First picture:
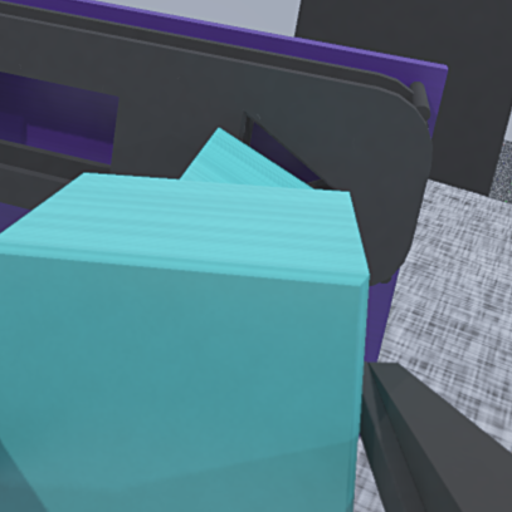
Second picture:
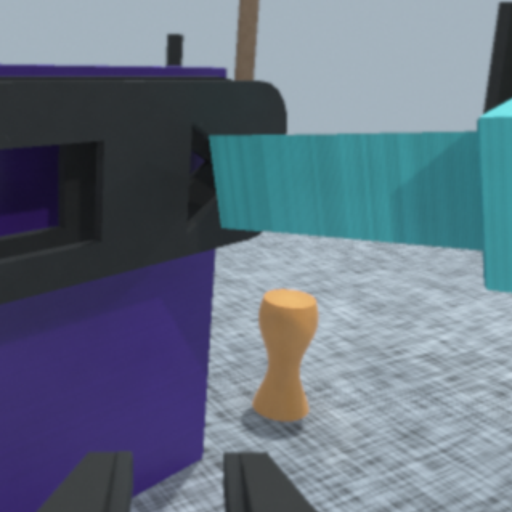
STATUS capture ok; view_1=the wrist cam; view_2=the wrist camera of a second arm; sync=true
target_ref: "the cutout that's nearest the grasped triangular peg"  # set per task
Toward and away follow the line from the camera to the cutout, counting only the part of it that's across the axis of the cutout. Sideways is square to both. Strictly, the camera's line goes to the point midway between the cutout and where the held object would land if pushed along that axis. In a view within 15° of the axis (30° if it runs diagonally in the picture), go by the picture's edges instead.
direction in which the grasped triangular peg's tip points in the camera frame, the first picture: [0.15, -0.10, 0.98]
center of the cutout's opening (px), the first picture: [270, 181]
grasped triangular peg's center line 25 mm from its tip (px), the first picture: [241, 207]

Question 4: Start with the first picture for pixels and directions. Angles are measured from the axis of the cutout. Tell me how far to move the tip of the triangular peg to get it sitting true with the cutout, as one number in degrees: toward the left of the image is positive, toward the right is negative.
-2.3°

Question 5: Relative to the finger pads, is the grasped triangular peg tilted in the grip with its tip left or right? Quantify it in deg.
9.3° right

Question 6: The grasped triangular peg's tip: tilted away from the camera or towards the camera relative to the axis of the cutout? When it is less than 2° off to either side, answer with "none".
away

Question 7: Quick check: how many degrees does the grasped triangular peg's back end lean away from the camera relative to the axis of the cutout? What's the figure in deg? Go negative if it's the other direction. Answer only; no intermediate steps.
-8.8
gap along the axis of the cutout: 13.8 mm
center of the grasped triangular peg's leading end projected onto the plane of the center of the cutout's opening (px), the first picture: [256, 169]

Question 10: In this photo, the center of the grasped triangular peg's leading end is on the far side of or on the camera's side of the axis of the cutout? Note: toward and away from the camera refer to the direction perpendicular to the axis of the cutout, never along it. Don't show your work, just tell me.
camera's side

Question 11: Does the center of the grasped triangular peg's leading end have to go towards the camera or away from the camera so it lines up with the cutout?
away
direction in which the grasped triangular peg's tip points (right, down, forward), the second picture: [-0.76, -0.04, 0.65]
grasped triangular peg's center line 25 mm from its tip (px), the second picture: [292, 177]
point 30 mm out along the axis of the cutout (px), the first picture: [254, 219]
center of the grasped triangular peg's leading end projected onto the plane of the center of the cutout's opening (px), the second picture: [203, 169]
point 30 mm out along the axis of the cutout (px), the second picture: [276, 190]
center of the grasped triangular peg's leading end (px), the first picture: [248, 185]
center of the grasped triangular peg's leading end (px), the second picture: [231, 176]
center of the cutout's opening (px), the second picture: [211, 176]

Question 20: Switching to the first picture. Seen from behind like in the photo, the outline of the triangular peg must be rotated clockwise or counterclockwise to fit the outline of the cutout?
clockwise

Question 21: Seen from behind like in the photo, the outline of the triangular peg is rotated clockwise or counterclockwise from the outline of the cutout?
counterclockwise

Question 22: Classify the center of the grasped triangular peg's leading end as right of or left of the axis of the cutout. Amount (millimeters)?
5.5 mm left

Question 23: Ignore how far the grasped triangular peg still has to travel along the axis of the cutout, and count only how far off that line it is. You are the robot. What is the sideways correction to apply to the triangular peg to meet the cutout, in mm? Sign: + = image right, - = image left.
+5.5 mm
